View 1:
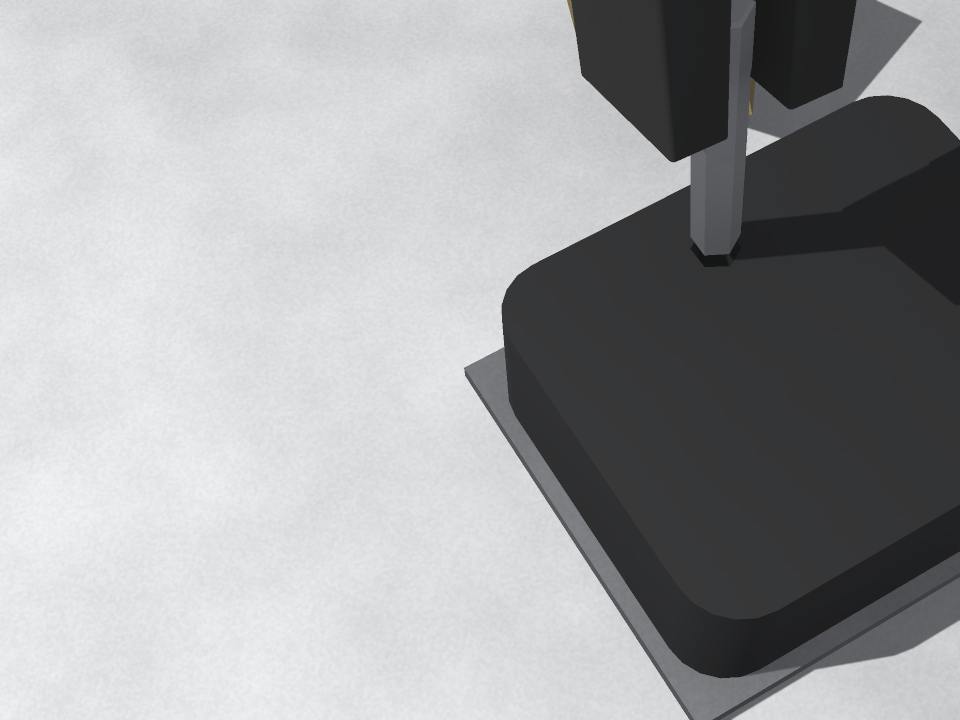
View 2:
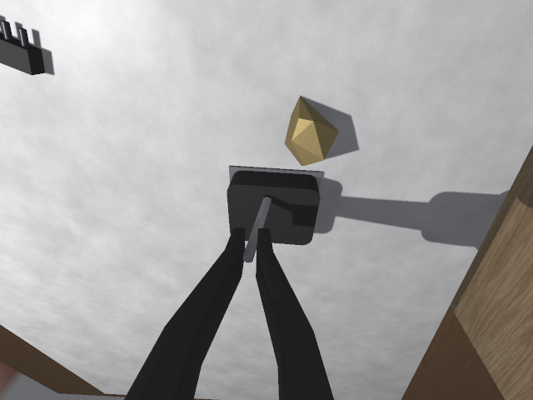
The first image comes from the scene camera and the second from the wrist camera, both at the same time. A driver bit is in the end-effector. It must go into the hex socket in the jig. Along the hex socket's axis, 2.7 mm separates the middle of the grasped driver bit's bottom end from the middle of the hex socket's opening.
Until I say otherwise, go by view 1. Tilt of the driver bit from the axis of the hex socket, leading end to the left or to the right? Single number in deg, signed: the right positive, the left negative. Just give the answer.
3
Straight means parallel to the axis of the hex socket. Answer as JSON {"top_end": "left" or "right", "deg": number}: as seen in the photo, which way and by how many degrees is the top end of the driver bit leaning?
{"top_end": "left", "deg": 3}
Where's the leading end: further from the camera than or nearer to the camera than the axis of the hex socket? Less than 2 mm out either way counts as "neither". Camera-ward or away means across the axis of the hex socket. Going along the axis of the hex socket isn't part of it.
neither
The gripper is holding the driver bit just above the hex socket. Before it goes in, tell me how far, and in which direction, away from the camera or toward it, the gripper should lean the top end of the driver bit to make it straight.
9 degrees, away from the camera
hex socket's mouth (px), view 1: (715, 248)
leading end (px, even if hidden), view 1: (715, 236)
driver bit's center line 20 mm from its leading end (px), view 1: (717, 180)
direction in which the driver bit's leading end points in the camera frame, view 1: [0.13, 0.36, 0.92]
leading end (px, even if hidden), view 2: (267, 199)
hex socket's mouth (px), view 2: (267, 198)
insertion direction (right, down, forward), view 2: [0.08, -0.58, 0.81]
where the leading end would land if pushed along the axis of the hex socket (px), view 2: (267, 198)
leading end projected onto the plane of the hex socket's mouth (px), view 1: (714, 245)
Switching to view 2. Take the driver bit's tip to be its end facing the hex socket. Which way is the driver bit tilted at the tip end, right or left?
Right
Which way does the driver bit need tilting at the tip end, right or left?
Left
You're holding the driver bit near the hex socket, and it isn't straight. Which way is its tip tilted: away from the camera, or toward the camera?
toward
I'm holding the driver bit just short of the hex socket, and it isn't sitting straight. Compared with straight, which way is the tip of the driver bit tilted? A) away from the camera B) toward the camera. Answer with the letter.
B
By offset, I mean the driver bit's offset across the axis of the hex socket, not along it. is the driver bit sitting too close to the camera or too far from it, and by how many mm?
too close to the camera, 0.6 mm
